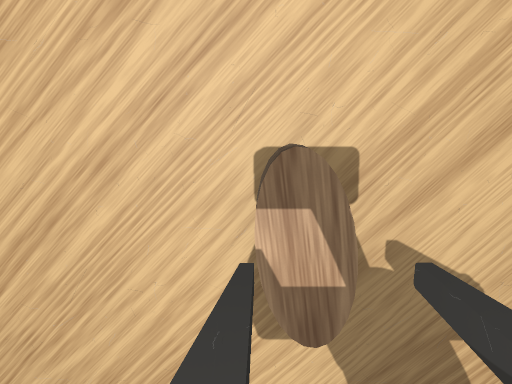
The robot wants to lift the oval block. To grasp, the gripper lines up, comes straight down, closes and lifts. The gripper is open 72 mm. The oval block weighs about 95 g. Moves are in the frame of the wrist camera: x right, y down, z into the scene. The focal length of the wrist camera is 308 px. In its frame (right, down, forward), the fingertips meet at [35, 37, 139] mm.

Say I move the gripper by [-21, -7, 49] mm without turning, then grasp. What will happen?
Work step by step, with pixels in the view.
Open fingertips: [220, 241] and [339, 241]
Their height above the table: 13 mm
Way in: a finger hits the oval block at [347, 244].
Answer: A finger hits the oval block on the way in.

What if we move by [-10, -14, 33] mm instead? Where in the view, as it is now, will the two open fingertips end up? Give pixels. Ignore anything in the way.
[236, 233] and [365, 233]

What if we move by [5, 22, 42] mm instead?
[262, 292] and [385, 292]

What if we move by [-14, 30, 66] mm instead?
[234, 292] and [342, 292]
